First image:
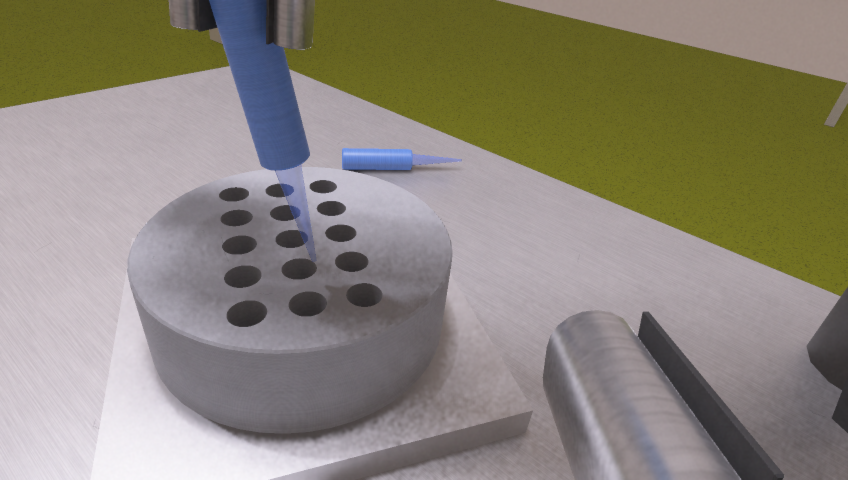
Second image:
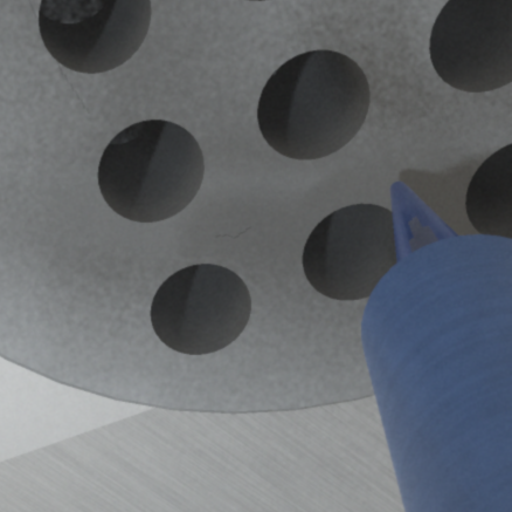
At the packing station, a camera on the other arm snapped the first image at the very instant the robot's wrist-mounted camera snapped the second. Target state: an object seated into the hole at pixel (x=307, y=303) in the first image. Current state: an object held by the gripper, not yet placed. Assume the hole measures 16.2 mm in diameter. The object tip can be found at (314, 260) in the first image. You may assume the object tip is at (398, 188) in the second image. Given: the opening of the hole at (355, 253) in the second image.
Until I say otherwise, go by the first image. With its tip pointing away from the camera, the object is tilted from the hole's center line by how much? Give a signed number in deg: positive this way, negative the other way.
-4

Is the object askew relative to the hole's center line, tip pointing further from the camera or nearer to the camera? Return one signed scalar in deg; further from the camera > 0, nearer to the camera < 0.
-4
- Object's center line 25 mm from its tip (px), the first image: (300, 212)

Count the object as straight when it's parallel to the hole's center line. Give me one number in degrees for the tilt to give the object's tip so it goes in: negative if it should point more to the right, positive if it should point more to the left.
+11°

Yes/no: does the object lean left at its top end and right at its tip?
yes
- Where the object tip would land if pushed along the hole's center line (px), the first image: (315, 282)
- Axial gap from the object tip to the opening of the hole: 12.7 mm

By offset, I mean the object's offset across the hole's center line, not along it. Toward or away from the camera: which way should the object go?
Toward the camera

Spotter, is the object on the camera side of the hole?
No
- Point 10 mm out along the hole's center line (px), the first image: (307, 285)
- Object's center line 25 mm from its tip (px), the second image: (426, 247)
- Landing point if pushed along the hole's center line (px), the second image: (369, 164)

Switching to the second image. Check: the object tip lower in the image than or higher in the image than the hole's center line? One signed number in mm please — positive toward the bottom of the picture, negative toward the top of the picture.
-14.2

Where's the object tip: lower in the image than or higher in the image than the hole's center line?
Higher
